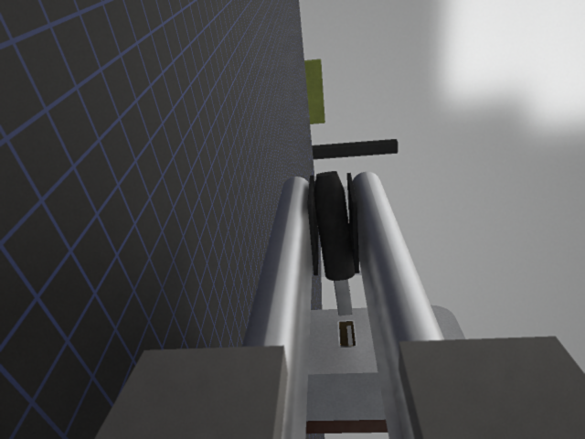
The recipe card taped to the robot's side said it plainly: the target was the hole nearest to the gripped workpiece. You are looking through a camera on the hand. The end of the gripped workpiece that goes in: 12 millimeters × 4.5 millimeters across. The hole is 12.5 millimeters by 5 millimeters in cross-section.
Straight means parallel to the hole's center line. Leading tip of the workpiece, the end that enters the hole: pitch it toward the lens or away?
Away

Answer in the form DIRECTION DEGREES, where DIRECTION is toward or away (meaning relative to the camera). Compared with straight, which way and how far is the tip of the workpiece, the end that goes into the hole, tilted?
toward 12

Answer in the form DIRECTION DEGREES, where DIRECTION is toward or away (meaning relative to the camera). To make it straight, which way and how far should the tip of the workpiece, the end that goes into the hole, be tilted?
away 12

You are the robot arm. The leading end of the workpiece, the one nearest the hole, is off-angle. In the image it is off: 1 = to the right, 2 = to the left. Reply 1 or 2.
1

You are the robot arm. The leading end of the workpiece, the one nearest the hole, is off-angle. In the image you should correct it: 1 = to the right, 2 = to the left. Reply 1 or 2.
2

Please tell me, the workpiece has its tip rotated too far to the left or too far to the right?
Too far to the right.
